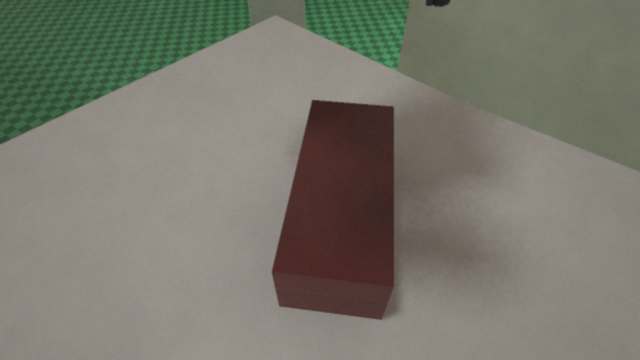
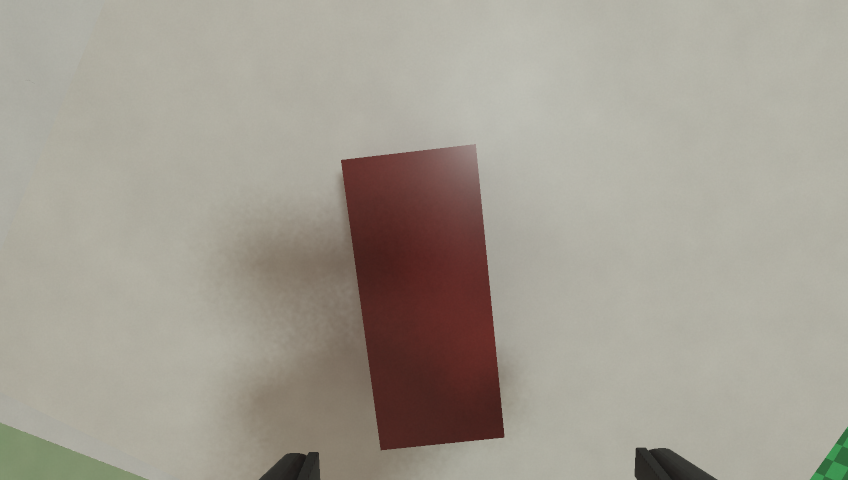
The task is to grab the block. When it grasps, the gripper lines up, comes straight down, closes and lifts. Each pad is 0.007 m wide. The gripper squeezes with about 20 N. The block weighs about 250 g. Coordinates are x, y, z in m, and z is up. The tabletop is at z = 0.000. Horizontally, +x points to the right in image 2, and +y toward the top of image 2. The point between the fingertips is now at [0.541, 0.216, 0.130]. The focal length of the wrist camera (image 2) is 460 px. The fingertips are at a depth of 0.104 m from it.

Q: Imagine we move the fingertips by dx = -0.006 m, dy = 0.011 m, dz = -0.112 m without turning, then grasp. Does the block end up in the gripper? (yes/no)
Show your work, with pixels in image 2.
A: Open fingertips: [361, 294] and [514, 291]
Their height above the table: 0.018 m
Way in: clear.
The fingers overlap it by 0.022 m from their tips.
Width at the pads: 0.054 m
Once gripped, the pads press on it about 5° from head-on.
Weight: about 250 g
Center of mass: [426, 292], 0.002 m horizontally from the middle of where it's gripped
The pads can hold that.
Answer: yes
